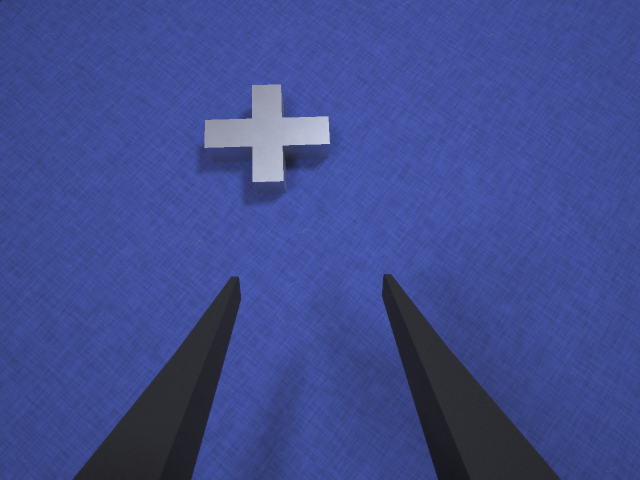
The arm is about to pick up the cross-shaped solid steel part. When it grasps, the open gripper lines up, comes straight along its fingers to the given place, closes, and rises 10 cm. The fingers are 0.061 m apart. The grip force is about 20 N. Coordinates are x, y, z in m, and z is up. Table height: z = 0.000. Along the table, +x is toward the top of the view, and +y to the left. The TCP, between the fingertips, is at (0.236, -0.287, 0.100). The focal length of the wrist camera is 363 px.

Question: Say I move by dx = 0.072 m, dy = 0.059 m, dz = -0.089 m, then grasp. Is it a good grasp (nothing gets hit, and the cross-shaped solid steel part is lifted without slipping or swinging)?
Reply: No.

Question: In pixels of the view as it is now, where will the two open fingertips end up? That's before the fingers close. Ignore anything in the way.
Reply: (184, 191) and (271, 190)
